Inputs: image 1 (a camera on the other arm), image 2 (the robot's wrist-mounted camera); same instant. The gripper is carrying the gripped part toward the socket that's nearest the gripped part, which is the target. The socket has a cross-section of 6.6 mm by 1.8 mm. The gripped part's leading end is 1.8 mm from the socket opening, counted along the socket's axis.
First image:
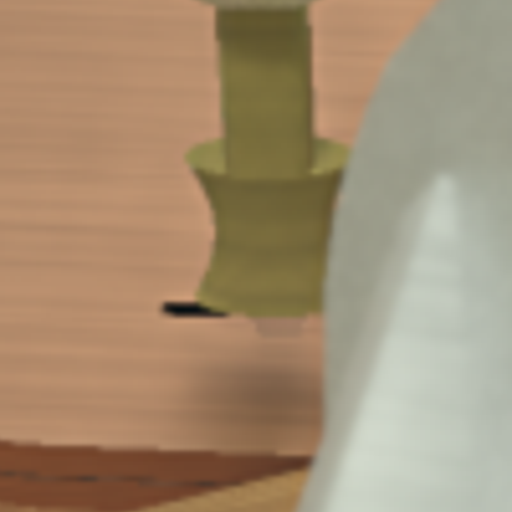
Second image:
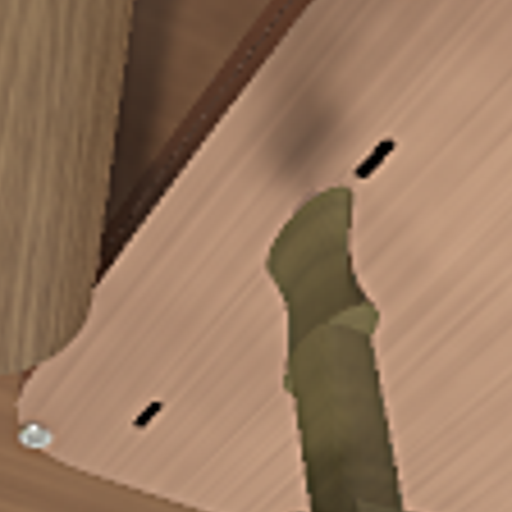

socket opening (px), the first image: (195, 310)
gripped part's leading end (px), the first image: (279, 334)
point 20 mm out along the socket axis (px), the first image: (194, 163)
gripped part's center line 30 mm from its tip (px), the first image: (266, 82)
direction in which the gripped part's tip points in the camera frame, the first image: [0.02, 0.79, 0.61]
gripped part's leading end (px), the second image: (303, 201)
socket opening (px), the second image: (375, 159)
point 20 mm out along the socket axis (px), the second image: (382, 295)
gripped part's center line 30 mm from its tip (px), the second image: (341, 416)
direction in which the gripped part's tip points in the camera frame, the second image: [-0.05, -0.84, 0.54]
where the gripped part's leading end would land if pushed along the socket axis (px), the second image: (303, 190)
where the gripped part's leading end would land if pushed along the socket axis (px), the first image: (279, 346)
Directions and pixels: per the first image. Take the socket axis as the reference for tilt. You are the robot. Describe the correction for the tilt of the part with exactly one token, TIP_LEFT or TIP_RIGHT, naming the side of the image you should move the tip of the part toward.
TIP_LEFT
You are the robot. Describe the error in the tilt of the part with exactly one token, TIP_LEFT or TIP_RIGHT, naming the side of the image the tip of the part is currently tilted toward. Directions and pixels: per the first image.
TIP_RIGHT
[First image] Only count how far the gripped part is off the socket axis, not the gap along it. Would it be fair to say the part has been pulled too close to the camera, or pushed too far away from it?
pulled
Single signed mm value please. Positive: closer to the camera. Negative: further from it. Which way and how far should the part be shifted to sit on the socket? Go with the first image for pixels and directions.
-4.5
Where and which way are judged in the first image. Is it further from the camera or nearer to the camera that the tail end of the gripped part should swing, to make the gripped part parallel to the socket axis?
nearer
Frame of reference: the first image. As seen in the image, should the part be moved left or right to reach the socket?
Left
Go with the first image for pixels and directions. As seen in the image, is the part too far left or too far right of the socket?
Too far right
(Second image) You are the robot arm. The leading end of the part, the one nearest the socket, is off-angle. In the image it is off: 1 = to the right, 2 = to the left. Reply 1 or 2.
2
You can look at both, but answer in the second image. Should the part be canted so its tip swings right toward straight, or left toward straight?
Right
